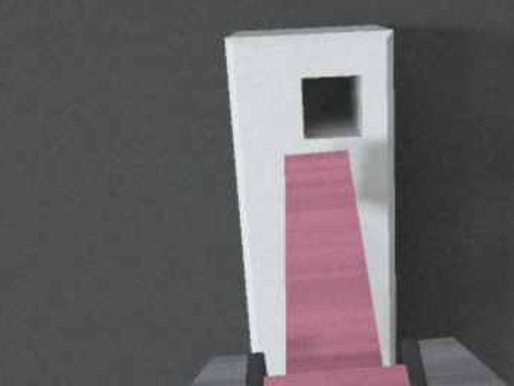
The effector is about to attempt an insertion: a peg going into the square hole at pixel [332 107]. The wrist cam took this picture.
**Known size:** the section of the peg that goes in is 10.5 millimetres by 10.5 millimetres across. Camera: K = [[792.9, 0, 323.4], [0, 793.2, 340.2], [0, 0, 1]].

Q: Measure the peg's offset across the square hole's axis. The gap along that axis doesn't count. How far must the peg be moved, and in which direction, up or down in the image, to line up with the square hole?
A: 10.4 mm up
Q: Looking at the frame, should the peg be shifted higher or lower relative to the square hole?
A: Higher
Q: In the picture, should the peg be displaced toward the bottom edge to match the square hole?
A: No
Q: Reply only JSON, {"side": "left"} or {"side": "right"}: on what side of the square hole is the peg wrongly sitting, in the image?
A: {"side": "left"}
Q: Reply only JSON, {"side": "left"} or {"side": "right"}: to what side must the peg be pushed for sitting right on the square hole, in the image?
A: {"side": "right"}
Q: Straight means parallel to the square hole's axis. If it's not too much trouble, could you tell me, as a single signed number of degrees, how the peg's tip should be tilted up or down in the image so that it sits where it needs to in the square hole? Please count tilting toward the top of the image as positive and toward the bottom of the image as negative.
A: -14°
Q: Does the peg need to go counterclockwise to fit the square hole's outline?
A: No
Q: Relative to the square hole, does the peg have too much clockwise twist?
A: No.
